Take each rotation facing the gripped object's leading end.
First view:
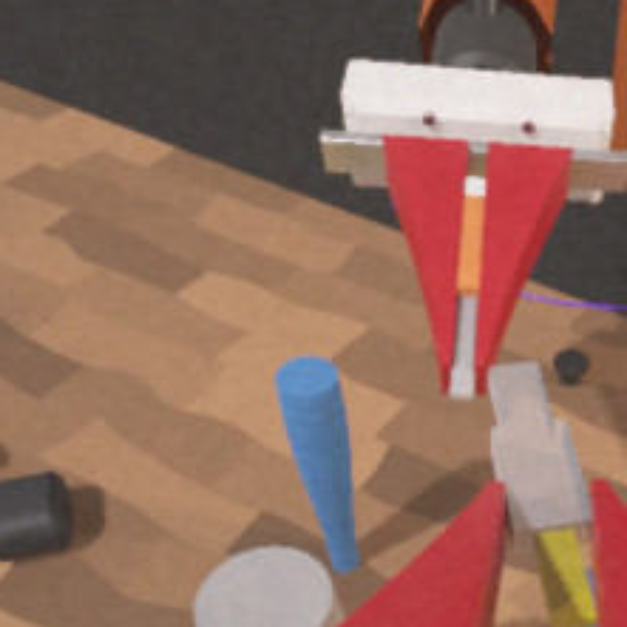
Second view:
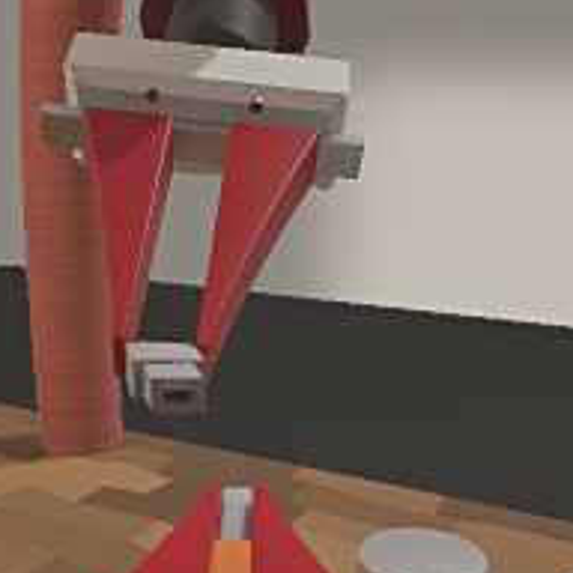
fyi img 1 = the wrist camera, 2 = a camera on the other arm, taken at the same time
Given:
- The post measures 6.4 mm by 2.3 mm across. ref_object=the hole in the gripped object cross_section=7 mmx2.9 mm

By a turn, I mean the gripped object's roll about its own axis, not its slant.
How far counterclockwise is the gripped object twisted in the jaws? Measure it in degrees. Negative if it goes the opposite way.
+5
